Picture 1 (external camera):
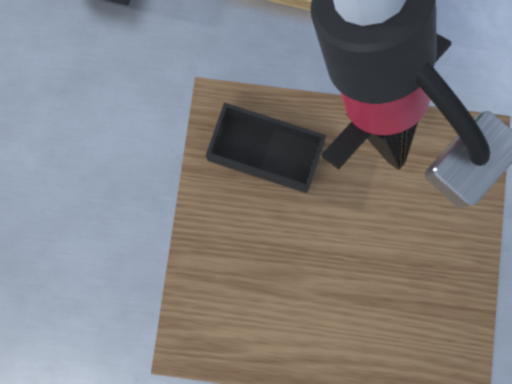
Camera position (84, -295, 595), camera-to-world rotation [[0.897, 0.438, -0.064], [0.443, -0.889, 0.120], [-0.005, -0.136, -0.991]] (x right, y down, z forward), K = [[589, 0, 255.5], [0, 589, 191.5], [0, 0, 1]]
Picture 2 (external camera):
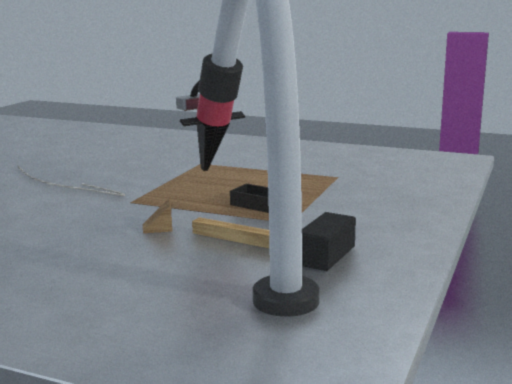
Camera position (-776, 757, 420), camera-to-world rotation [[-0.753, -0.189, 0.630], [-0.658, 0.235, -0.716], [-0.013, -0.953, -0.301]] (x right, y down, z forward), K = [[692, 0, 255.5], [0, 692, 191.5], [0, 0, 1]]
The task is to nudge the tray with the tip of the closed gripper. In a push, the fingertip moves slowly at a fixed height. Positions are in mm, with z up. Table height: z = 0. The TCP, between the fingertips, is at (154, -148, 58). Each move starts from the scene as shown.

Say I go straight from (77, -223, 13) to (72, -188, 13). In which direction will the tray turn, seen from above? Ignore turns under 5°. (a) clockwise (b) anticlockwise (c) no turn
b

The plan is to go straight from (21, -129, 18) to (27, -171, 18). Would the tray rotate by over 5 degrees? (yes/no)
yes

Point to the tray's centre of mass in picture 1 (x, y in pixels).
(265, 149)

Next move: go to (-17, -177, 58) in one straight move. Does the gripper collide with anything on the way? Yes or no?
No

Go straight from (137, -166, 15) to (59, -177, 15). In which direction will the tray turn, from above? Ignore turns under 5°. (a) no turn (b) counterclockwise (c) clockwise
a

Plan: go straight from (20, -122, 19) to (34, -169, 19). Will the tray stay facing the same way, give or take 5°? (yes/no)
yes
